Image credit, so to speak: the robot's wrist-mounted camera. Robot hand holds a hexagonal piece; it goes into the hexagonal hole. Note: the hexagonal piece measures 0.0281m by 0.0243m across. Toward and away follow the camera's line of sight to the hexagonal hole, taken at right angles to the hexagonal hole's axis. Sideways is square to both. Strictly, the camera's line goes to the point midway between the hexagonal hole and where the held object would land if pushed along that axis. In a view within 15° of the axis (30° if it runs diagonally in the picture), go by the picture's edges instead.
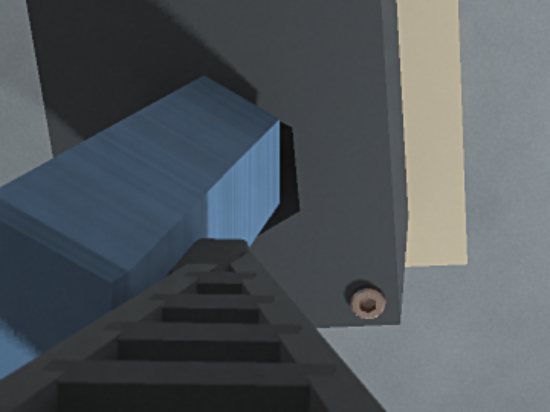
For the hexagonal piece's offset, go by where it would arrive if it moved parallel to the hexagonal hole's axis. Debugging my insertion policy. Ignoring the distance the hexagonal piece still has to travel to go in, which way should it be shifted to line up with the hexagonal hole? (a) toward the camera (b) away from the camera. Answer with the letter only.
b
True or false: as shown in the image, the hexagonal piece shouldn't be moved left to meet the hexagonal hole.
True
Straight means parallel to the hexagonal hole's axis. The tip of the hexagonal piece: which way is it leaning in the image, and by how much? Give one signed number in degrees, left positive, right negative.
-6.4°
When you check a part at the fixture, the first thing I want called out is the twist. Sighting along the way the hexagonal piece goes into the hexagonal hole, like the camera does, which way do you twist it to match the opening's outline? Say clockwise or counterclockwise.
counterclockwise
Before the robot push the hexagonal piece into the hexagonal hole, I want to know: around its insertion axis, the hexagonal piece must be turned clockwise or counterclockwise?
Counterclockwise
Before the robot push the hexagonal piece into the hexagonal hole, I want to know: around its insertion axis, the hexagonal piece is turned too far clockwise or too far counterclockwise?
Too far clockwise
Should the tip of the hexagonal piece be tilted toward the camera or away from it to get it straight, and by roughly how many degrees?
Toward the camera, 9.6°
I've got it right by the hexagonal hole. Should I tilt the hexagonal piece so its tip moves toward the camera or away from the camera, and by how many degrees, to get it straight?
Tip toward the camera, 9.6°
